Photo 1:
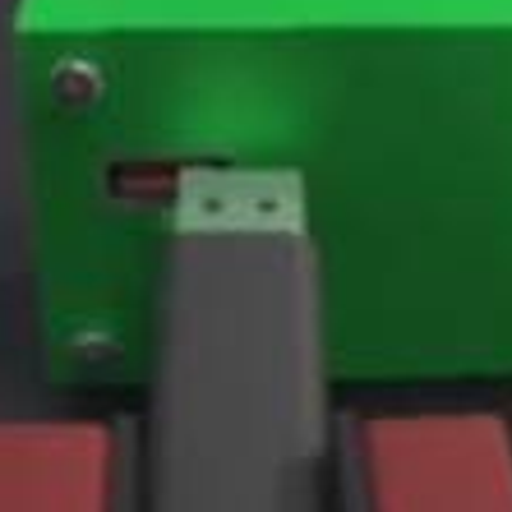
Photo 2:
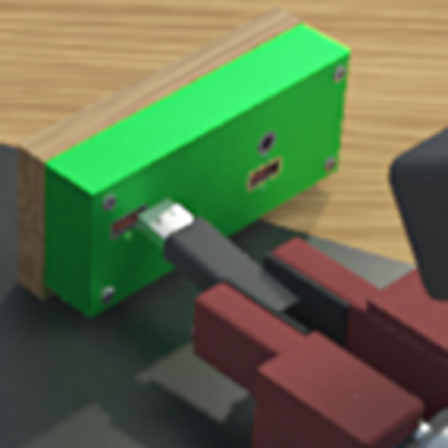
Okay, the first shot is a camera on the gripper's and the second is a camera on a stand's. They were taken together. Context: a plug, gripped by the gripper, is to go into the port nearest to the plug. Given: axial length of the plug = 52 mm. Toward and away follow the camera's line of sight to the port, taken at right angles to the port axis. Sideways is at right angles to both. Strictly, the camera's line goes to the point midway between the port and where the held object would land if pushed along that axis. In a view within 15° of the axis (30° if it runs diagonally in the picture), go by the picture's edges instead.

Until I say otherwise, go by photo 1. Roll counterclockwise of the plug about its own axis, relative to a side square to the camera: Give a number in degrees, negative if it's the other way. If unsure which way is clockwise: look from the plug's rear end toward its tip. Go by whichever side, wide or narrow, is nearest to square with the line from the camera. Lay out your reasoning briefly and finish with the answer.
Across its tip, its midline runs from [180, 184] to [299, 186]
Square to the camera, that would run from [180, 184] to [299, 186]
So it's rolled about 0°
So: 0
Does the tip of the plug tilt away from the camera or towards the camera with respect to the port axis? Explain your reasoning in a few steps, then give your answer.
If it were straight, the plug would be seen about 34° from end-on
It's seen about 41° from end-on
Its rear end leans 41 - 34 = 7° away from the camera, so its tip points towards the camera
So: Towards
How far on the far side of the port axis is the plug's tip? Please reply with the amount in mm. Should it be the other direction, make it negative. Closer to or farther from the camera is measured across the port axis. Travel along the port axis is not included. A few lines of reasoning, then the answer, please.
Photo 1: tip at [240, 185], port at [168, 180]
Photo 2: tip at [152, 212], port at [128, 221]
Let g be the gap along the axis, d the offset away from photo 1's camera, and s the offset to the right in photo 1
s ≈ 7.3 mm
In photo 1 it looks 0.3 mm out along the axis: 0.55 g + 0.83 d - 0.04 s = 0.3
In photo 2 it looks 4.1 mm out along the axis: 0.83 g + 0.41 d + 0.37 s = 4.1
Solving: g = 2.0 mm, d = -0.6 mm
So: -0.6
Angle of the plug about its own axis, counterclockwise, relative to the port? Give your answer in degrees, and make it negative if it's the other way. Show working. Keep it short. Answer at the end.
Across its tip, its midline runs from [180, 184] to [299, 186]
Matched to the port, that would run from [180, 184] to [299, 186]
So it's rolled about 0°
So: 0
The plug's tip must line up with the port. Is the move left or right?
Left
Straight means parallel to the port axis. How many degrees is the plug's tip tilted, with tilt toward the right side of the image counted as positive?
2°
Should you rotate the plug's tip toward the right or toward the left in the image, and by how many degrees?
Toward the left, 2°
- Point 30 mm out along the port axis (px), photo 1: [163, 380]
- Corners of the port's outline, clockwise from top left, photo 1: [105, 160], [229, 159], [229, 200], [108, 201]
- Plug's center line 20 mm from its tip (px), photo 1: [238, 331]
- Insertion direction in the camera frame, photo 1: [-0.01, -0.51, 0.86]
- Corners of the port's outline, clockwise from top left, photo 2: [113, 223], [144, 205], [144, 219], [112, 237]
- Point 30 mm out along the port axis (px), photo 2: [205, 272]
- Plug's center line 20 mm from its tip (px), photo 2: [200, 253]
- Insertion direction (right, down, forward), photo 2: [-0.62, -0.43, 0.66]
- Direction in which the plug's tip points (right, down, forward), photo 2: [-0.58, -0.54, 0.60]
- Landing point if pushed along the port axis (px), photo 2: [147, 209]
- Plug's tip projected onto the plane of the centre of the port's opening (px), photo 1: [239, 174]
